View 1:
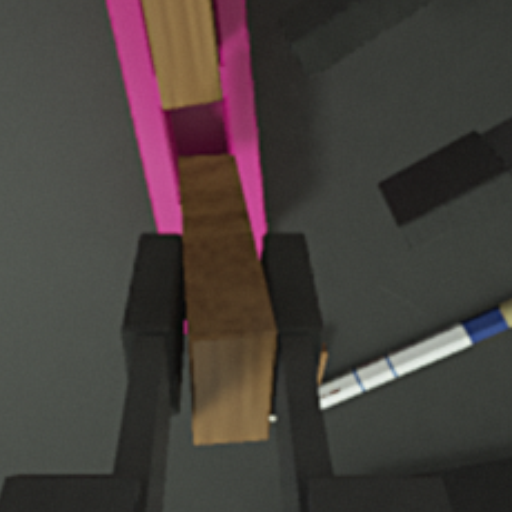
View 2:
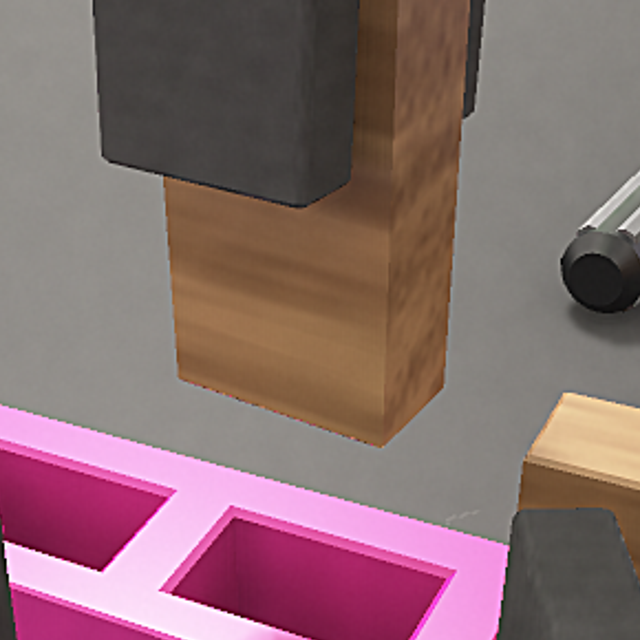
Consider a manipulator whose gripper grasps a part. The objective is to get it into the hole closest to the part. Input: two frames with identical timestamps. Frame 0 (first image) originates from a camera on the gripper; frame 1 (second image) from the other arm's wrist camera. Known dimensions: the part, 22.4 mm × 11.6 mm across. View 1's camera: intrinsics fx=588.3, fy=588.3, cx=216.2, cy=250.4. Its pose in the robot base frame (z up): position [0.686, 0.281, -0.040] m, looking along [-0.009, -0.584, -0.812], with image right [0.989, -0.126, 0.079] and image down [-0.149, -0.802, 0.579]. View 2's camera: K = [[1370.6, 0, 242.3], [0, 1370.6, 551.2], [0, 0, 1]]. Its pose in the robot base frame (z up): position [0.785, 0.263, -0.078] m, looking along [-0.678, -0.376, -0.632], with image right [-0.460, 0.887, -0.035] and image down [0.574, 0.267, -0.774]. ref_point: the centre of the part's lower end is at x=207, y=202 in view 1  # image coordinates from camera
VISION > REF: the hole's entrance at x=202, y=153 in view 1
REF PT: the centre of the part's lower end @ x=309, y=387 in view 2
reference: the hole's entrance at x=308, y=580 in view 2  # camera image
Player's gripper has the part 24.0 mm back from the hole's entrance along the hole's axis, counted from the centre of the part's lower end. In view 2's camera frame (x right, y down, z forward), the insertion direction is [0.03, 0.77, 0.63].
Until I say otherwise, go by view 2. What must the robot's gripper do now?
Roll the part 7° counterclockwise, as seen from its back end. Then slide it straight in.
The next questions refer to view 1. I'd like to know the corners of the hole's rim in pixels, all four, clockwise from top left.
x=163, y=108, x=225, y=99, x=237, y=193, x=180, y=201
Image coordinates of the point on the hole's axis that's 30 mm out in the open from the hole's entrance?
x=210, y=217
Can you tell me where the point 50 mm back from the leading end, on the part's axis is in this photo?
x=230, y=379
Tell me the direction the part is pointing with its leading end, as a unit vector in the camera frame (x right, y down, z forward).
[-0.08, -0.58, 0.81]
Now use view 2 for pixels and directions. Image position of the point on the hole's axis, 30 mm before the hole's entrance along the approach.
x=306, y=332
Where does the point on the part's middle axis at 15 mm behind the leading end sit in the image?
x=308, y=242
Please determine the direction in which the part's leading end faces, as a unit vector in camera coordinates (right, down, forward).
[0.03, 0.77, 0.63]
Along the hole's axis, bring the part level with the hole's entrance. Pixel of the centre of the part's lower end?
x=310, y=579
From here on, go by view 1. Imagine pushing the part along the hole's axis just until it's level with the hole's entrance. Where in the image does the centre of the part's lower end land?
x=201, y=152
